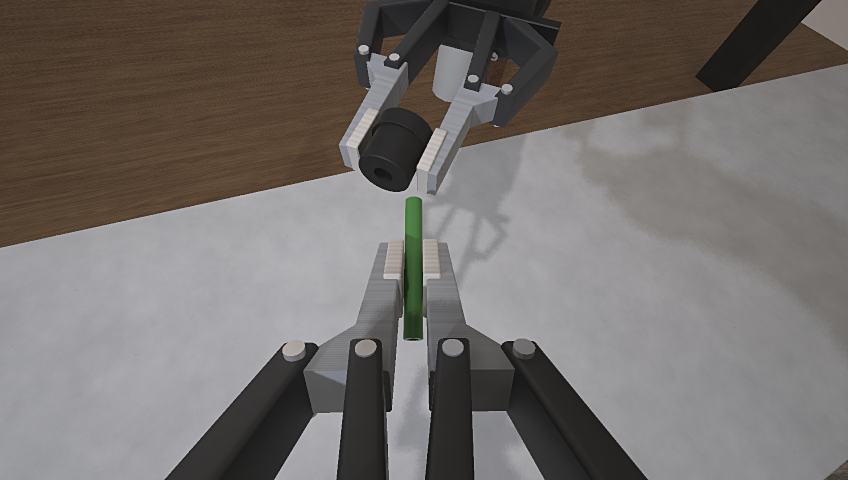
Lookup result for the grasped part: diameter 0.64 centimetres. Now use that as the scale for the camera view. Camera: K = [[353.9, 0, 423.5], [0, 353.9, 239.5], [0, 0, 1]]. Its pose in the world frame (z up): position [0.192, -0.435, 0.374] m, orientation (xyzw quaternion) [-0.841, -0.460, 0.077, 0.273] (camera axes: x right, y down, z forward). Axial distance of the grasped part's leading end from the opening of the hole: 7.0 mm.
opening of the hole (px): x=383, y=175
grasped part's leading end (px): x=413, y=201
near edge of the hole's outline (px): x=385, y=170
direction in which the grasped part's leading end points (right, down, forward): [-0.01, -0.91, 0.42]
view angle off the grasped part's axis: 59°
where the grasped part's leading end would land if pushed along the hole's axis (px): x=420, y=186

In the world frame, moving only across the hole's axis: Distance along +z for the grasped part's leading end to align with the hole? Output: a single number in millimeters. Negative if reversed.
-1.5

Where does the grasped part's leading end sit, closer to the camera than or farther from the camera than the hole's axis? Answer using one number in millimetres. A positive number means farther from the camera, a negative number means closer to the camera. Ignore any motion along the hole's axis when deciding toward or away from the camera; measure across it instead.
-5.2

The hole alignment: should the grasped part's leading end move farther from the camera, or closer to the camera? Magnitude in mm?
5.2 mm farther

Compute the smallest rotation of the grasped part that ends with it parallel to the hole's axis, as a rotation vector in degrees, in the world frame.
[-1, 3, -21]

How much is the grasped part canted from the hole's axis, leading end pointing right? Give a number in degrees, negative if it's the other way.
-21

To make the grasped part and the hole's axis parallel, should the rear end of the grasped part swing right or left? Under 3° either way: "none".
left

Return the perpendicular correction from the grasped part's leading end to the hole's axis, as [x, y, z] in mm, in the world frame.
[-12.9, -8.7, -1.5]
